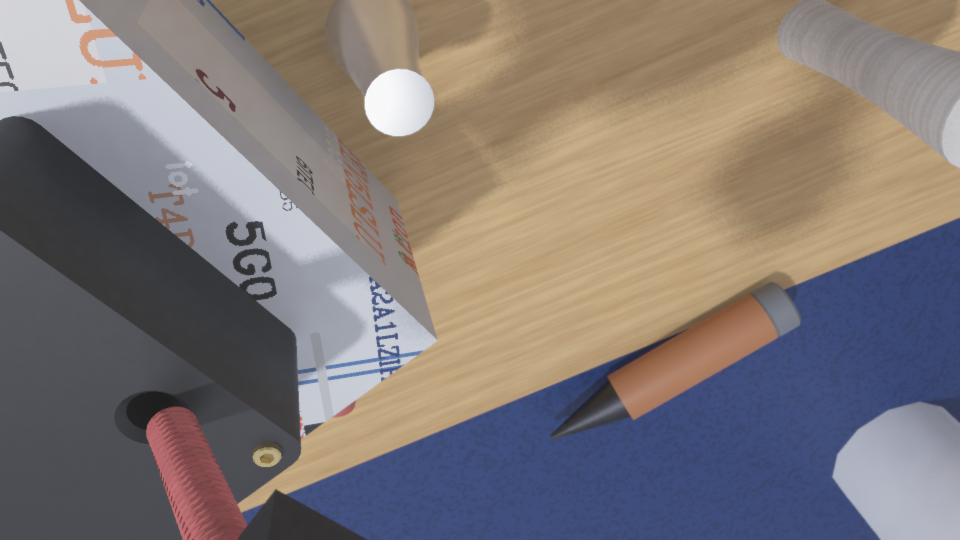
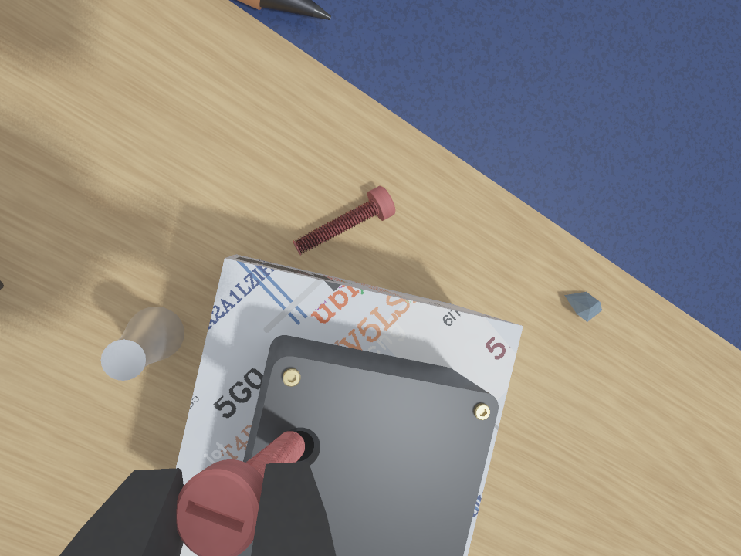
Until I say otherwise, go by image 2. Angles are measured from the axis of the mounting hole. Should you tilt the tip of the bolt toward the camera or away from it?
toward

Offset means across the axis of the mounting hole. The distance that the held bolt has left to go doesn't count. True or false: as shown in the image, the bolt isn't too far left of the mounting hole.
False

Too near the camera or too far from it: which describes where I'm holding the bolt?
Too near the camera.

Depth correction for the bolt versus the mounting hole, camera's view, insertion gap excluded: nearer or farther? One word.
farther

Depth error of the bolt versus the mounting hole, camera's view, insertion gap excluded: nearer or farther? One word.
nearer

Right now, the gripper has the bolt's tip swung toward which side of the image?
Right
